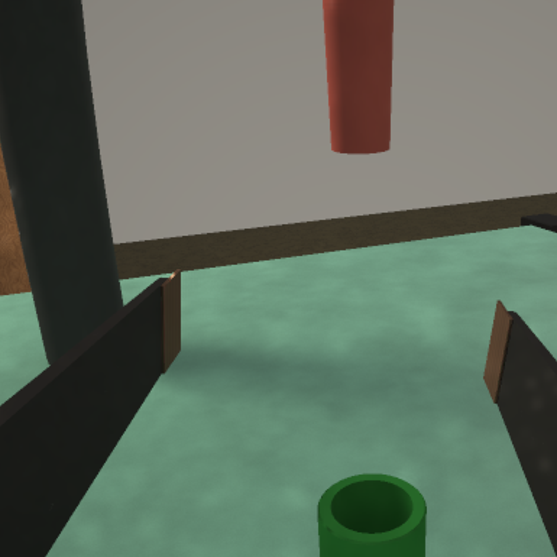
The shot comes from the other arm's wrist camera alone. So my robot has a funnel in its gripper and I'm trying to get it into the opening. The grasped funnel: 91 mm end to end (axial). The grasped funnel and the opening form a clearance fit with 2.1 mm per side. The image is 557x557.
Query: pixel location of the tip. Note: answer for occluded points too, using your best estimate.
(360, 148)
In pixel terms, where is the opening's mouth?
(371, 505)
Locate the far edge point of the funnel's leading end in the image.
(360, 143)
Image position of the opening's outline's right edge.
(413, 504)
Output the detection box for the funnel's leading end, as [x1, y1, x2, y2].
[331, 143, 389, 154]
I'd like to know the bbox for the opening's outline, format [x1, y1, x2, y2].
[330, 480, 413, 533]
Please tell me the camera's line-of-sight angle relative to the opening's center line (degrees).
51 degrees
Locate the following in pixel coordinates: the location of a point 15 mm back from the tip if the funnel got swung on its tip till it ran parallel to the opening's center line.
(358, 43)
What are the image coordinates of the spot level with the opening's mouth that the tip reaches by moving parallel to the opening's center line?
(366, 486)
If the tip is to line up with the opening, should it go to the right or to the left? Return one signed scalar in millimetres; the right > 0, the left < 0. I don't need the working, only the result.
+1.1
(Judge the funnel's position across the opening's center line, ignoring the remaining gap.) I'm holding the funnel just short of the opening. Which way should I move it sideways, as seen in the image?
Right.
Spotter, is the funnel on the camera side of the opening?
No
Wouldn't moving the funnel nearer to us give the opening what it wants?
Yes
